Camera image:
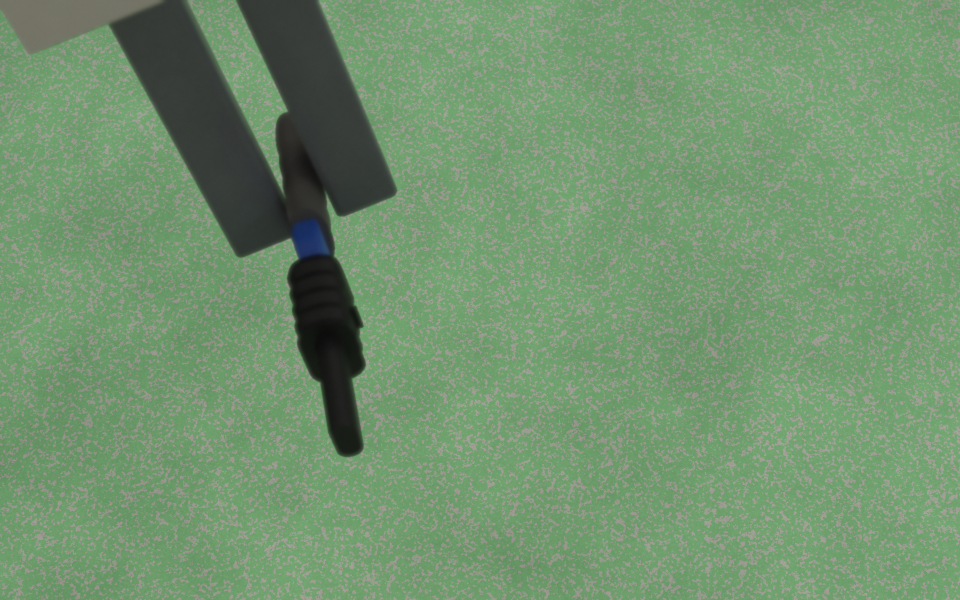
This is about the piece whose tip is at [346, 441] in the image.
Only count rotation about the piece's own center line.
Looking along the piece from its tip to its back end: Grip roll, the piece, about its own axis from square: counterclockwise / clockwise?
clockwise
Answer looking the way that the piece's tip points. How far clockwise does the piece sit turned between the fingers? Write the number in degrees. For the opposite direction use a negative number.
-3
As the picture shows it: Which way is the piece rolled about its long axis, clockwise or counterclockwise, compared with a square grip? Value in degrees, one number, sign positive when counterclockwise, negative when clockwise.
-3
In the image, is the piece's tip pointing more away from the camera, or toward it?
toward
